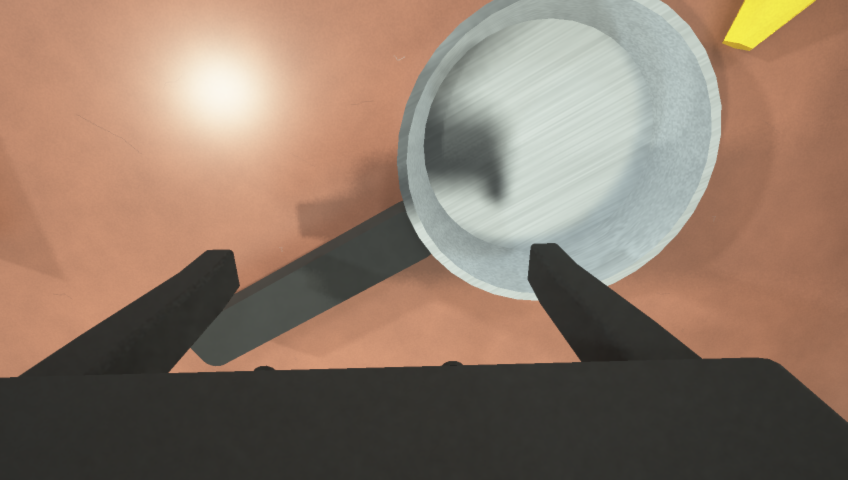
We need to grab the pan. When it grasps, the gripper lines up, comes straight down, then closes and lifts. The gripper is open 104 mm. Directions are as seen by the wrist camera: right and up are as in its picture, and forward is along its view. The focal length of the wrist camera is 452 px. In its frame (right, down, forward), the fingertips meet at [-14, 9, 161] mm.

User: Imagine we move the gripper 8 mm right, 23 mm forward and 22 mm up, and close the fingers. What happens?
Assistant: It swings in the fingers, since they grip too far from its center of mass.
